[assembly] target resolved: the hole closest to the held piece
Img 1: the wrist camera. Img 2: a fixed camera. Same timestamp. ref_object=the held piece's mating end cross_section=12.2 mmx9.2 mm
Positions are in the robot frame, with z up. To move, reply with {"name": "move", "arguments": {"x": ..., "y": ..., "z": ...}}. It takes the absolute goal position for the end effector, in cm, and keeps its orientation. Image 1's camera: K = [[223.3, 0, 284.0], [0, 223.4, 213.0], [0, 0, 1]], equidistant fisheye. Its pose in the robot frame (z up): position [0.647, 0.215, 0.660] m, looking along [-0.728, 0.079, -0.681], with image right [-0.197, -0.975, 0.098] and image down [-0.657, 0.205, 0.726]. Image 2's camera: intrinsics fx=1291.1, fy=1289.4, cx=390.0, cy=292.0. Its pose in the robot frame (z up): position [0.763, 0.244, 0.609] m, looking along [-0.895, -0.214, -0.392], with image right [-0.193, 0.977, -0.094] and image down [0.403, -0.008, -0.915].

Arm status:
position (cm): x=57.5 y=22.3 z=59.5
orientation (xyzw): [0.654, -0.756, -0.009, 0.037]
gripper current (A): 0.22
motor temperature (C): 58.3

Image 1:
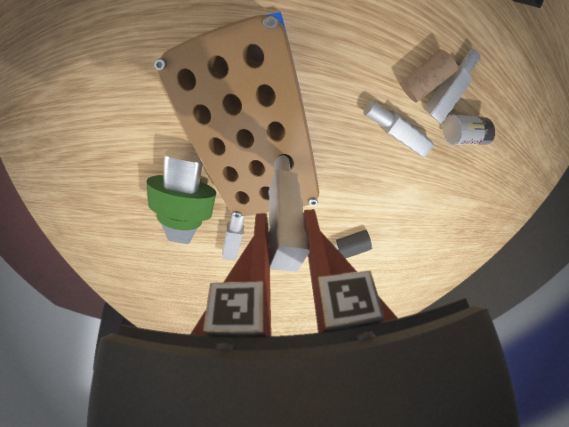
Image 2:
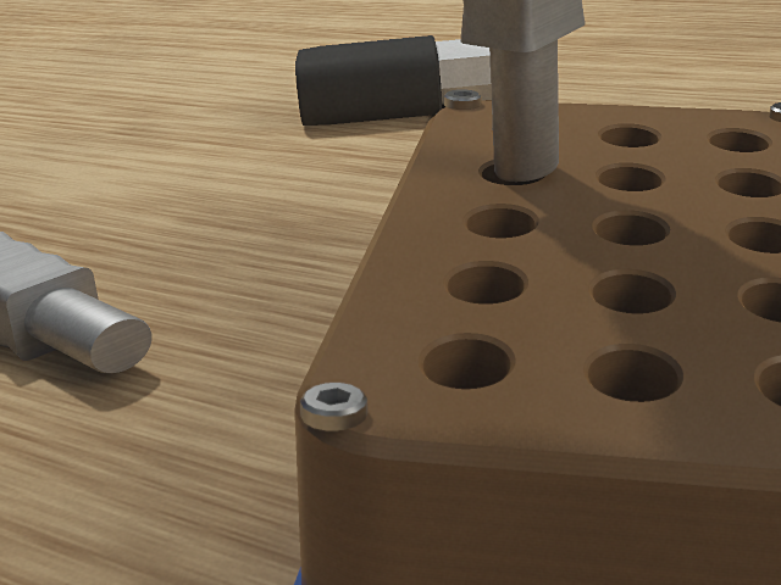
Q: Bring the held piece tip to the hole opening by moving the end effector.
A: {"name": "move", "arguments": {"x": 57.4, "y": 22.1, "z": 59.4}}
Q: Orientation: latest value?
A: [0.654, -0.756, -0.009, 0.037]
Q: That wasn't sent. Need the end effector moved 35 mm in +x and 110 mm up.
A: {"name": "move", "arguments": {"x": 61.0, "y": 22.3, "z": 70.5}}
